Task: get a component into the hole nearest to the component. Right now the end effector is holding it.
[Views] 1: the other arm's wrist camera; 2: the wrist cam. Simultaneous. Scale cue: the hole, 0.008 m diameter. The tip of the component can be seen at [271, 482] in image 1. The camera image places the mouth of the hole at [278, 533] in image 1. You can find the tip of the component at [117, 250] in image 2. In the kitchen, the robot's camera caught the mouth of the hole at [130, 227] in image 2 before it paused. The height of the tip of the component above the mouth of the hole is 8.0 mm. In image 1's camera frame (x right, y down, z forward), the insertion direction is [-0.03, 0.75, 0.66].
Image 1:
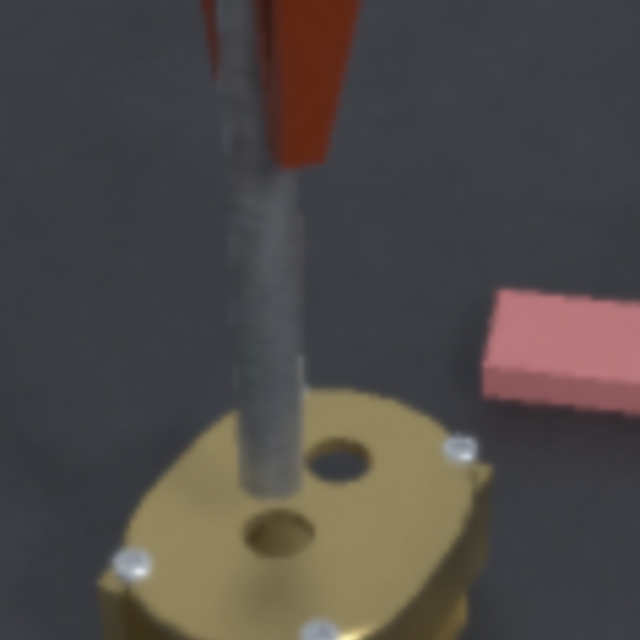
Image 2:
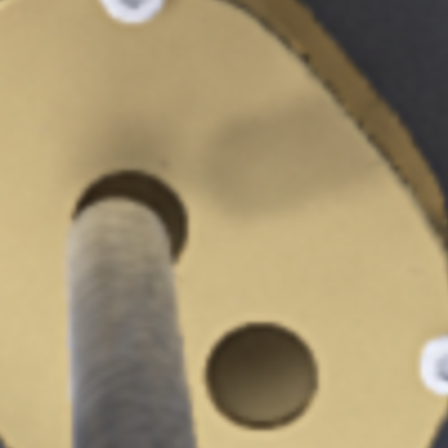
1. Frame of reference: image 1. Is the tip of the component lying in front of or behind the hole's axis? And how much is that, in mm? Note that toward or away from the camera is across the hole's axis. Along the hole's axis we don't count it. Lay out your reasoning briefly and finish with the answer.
Image 1: tip at [271, 482], hole at [278, 533]
Image 2: tip at [117, 250], hole at [130, 227]
Let g be the gap along the axis, d the offset away from image 1's camera, and s the offset to the right in image 1
s ≈ -0.5 mm
In image 1 it looks 5.4 mm out along the axis: 0.73 g + 0.68 d = 5.4
In image 2 it looks -0.6 mm across the axis (right is positive): 0.99 d - 0.14 s = -0.6
Solving: g = 8.0 mm, d = -0.7 mm
Answer: 0.7 mm in front
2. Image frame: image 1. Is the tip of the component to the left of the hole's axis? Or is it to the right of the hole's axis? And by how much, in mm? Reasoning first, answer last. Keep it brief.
Tip at [271, 482], hole at [278, 533]
Gap along the axis ≈ 8.0 mm
Pushed straight in, it lands at [273, 537]
Its miss has a component of 4.7 px to the left
Scale that way ≈ 9.2 px/mm
Offset = 4.7 / 9.2 = 0.5 mm
Answer: 0.5 mm left
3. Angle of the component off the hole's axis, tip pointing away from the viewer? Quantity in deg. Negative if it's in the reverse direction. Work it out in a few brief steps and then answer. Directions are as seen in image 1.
Tip at [271, 482]
30 mm back along its center line: [263, 228]
If it were straight, that would be at [264, 242]
The difference has a component of 15.1 px away from the viewer
At about 5.89 px/mm, that's 15.1 / 5.89 = 2.6 mm
Its tail end leans asin(2.6 / 30) = 5° that way, so its tip points toward the viewer
Answer: -5
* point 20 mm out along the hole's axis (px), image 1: [273, 388]
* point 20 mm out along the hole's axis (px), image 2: [114, 315]
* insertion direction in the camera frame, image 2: [-0.05, -0.41, 0.91]
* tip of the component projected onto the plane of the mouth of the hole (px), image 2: [123, 217]
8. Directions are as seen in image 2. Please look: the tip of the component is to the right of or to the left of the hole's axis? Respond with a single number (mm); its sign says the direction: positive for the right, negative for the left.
-0.6
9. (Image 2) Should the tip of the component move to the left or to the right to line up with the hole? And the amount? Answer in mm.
0.6 mm right
